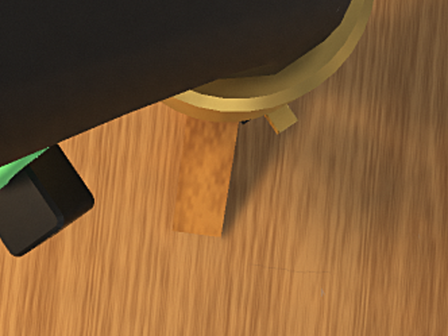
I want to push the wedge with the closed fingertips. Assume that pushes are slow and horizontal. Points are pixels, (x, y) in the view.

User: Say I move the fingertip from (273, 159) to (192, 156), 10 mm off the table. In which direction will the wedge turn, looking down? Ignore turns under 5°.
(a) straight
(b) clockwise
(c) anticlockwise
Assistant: b
